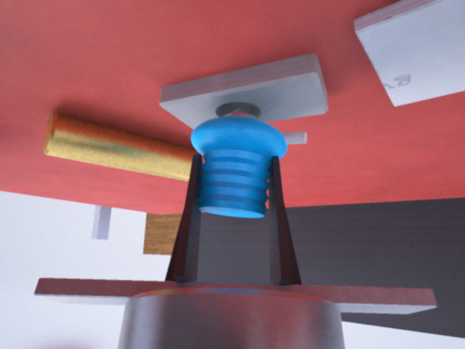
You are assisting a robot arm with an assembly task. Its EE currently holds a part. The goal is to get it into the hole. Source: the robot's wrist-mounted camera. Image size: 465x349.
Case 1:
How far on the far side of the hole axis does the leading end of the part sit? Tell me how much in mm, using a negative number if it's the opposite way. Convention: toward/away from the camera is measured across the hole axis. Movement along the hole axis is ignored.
-1
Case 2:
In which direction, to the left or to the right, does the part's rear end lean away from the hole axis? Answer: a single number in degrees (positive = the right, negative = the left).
-5.1
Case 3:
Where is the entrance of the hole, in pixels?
(238, 112)
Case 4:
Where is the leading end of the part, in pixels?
(242, 113)
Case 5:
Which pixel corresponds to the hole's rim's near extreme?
(238, 102)
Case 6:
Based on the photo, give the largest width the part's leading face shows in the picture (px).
20 px
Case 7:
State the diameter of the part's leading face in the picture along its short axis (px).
9 px
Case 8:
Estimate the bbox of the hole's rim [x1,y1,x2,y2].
[217, 102, 259, 121]
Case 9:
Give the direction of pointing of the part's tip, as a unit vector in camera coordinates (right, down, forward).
[0.11, -0.96, 0.24]
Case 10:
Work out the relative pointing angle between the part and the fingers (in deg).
16.8°
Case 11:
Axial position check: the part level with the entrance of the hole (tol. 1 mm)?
yes
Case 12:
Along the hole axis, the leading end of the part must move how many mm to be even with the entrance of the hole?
1 mm
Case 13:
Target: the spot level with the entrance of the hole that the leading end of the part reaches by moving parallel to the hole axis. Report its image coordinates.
(242, 112)
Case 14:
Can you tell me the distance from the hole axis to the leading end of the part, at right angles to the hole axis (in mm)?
2 mm
